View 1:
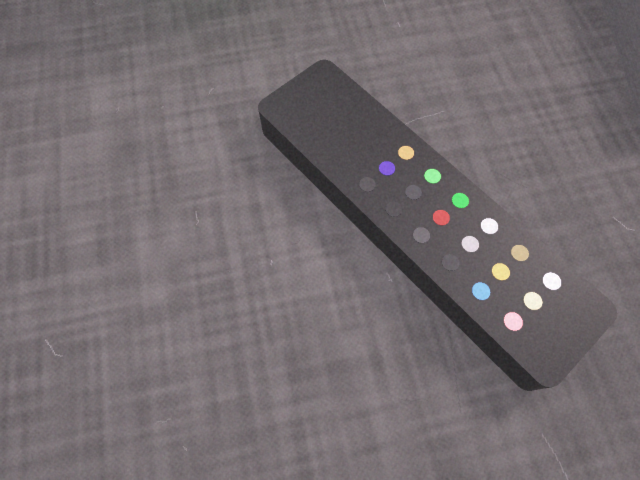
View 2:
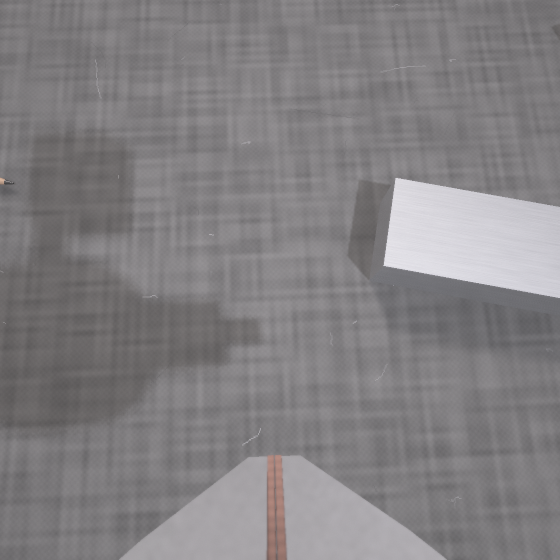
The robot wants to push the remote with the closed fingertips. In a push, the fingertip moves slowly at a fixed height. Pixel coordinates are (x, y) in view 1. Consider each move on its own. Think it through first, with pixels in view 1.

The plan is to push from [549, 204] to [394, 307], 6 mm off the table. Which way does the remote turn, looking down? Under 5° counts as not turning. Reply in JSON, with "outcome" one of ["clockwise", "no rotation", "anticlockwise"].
Center of mass: [416, 208]
Looking along the push, its line passes 31 mm left of the center of mass.
Pushing on the left turns it clockwise.
Answer: {"outcome": "clockwise"}

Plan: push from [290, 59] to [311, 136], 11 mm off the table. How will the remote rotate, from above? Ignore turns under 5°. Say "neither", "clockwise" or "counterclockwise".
Center of mass: [416, 208]
Looking along the push, its line passes 37 mm right of the center of mass.
Pushing on the right turns it counterclockwise.
Answer: counterclockwise
